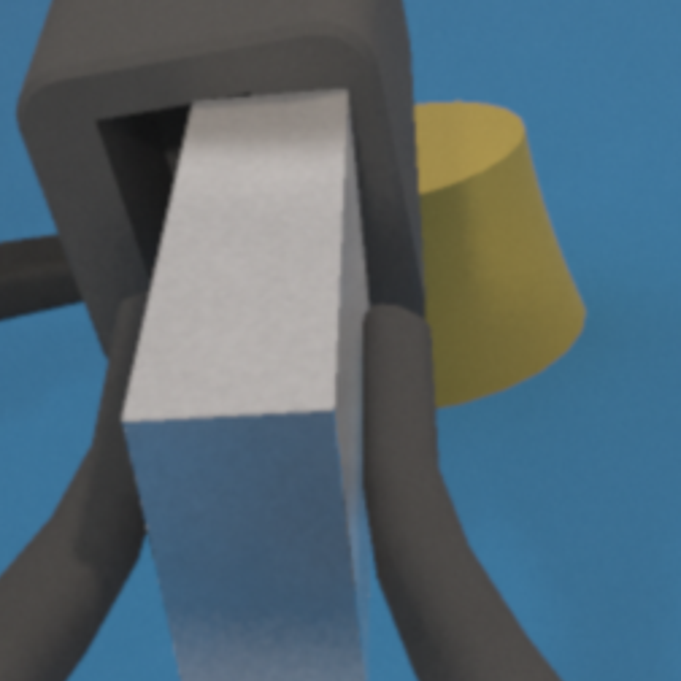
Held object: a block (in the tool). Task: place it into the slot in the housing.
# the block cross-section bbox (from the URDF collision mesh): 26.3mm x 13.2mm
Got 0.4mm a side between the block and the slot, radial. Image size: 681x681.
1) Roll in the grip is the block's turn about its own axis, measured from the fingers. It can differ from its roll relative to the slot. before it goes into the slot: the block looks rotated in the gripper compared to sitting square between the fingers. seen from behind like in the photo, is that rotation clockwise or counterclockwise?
counterclockwise
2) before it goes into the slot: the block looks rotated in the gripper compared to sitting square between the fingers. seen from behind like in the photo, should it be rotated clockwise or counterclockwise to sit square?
clockwise
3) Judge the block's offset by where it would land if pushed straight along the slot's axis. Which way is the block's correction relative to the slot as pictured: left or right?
Left
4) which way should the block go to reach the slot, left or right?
left
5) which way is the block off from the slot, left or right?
right
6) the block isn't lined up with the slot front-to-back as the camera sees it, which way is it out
forward, toward the camera
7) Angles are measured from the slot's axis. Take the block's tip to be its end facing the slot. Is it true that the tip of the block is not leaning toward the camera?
Yes
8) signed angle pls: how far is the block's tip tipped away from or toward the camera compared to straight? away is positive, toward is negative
+3°
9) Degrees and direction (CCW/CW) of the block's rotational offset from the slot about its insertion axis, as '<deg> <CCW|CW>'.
6 CW
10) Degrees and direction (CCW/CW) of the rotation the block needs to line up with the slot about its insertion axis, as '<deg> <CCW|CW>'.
6 CCW
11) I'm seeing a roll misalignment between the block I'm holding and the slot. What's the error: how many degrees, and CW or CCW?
6° CW
